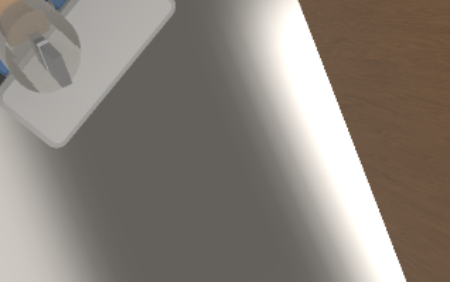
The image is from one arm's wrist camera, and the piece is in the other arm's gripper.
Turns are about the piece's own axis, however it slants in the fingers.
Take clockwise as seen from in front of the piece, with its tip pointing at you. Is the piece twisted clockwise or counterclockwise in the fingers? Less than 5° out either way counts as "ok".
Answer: clockwise
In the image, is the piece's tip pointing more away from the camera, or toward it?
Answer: toward
